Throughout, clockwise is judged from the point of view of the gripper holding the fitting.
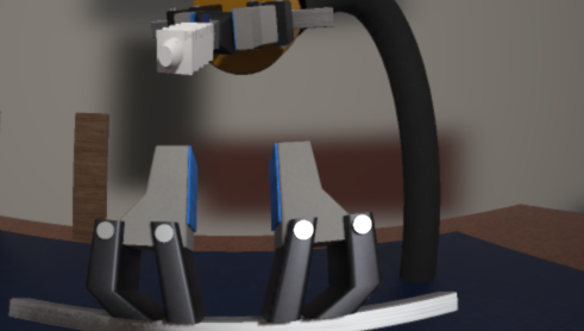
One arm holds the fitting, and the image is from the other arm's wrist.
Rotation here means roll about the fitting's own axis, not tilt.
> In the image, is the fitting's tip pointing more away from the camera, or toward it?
Toward
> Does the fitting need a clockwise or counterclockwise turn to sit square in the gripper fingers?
Clockwise
